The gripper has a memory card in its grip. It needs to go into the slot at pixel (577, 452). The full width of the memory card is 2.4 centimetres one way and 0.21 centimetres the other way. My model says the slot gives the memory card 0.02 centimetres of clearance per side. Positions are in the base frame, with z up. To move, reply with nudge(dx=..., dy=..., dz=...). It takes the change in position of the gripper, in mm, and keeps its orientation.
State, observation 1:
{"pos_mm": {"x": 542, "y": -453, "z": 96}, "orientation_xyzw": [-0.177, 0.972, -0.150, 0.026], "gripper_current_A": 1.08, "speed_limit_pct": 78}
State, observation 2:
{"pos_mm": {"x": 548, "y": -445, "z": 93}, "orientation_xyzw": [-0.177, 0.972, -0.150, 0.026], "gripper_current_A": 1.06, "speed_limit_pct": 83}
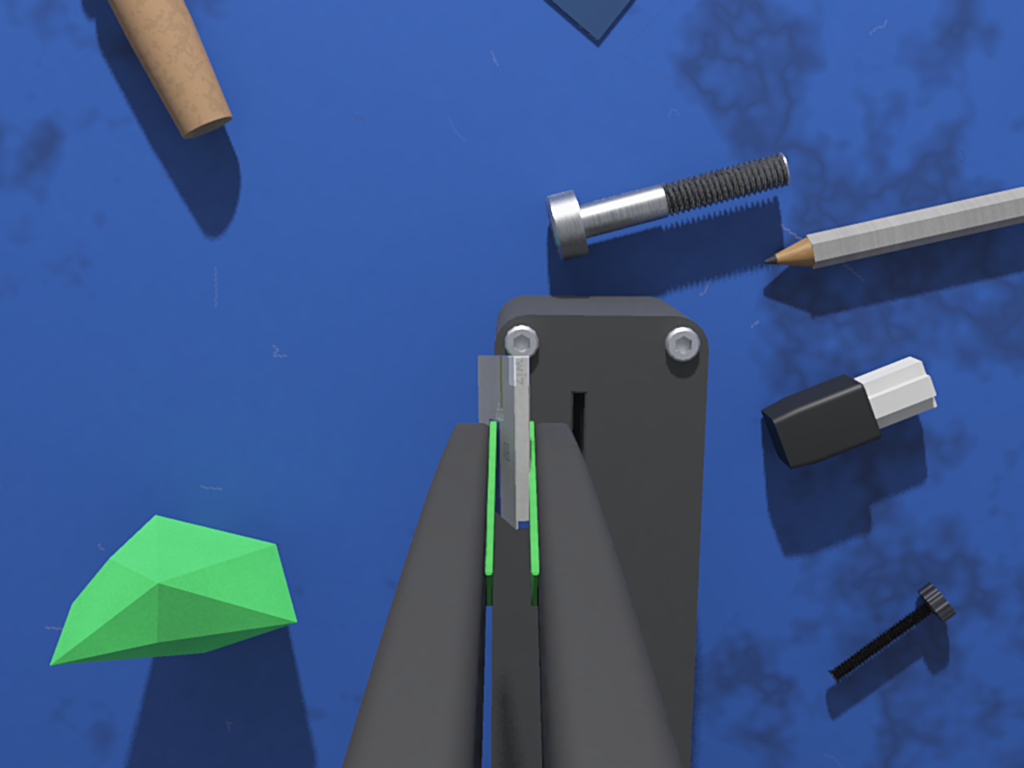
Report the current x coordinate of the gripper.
548
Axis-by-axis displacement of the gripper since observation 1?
{"x": 6, "y": 8, "z": -3}
